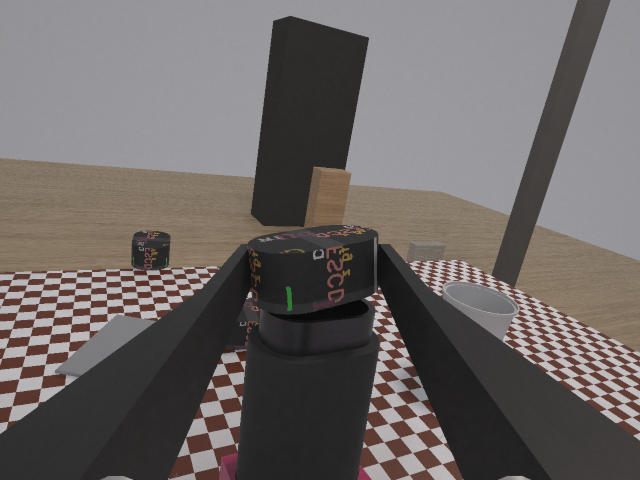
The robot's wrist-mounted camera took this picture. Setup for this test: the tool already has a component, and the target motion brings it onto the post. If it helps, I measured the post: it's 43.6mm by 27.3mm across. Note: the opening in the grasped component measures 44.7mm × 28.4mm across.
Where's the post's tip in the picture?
(319, 304)

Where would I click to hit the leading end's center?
(316, 291)

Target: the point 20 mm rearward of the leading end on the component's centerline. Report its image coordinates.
(314, 240)

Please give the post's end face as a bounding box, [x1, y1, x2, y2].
[261, 290, 374, 323]

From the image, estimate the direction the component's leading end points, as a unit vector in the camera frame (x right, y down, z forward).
[0.04, 0.97, 0.24]

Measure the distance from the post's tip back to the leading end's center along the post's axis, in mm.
3.9 mm

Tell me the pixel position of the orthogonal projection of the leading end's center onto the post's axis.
(321, 294)

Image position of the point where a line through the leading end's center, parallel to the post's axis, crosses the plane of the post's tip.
(315, 301)

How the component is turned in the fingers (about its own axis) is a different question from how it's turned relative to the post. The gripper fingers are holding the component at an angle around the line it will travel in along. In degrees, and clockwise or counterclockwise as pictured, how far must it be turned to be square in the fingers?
29 degrees, clockwise

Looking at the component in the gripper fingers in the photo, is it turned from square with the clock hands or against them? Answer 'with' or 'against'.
against

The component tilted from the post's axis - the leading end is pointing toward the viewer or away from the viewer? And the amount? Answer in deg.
Away, 2°

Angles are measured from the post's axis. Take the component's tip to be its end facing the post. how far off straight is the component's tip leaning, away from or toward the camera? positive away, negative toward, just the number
+2°

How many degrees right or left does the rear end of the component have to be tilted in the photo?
9° right.

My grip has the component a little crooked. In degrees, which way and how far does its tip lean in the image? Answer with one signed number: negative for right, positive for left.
-9°

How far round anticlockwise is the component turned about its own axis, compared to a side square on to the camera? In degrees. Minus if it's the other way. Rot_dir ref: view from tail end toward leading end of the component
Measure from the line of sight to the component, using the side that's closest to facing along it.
28

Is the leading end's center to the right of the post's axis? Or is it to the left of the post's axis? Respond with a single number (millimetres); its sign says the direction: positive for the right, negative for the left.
-1.8

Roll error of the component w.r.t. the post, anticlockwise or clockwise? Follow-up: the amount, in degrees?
Anticlockwise, 1°

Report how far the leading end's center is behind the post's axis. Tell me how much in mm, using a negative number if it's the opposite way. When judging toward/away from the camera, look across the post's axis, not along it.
2.9

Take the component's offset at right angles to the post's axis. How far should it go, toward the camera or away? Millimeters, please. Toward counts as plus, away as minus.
+2.9 mm
